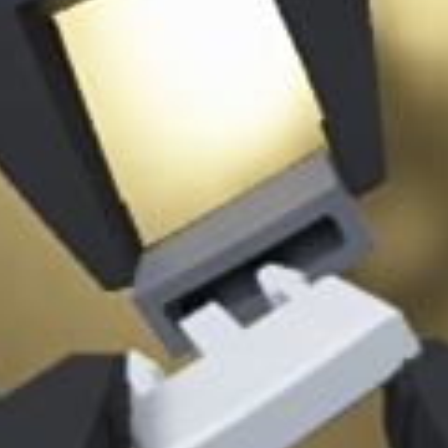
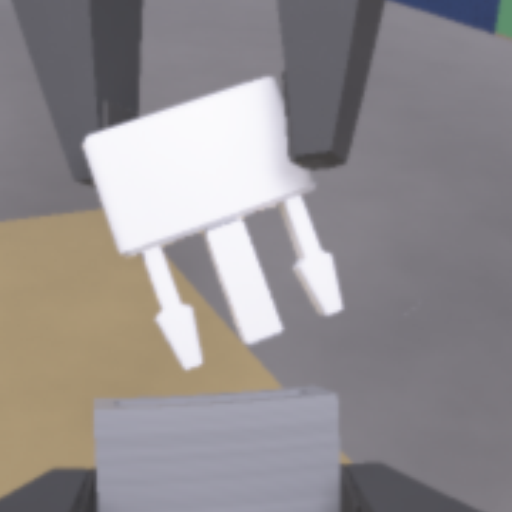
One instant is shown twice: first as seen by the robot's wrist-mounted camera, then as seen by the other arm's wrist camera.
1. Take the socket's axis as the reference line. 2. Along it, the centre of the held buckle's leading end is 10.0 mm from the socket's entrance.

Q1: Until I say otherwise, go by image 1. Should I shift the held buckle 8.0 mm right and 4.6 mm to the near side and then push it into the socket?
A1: No. Swing the held buckle's rear end 14.8° left and 9.5° to the far side, pivoting on its leading end. Then make that move, and slide it straight in.

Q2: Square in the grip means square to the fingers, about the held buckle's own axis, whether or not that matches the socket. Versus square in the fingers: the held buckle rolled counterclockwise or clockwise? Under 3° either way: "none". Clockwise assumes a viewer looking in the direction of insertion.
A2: Counterclockwise
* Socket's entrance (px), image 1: (254, 276)
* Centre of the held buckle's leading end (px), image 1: (205, 326)
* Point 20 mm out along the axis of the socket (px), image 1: (258, 326)
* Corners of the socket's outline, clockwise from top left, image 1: (159, 306), (329, 211), (349, 243), (180, 336)
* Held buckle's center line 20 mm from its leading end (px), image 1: (239, 362)
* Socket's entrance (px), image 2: (212, 398)
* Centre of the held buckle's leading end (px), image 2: (262, 338)
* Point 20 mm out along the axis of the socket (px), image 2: (207, 284)
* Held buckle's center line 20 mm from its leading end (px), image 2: (223, 230)
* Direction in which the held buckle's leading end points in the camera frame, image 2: [0.34, 0.92, -0.20]
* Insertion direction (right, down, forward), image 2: [0.04, 0.97, -0.26]
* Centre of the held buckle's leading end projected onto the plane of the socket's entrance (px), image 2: (265, 395)
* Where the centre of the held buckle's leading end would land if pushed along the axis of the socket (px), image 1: (206, 301)
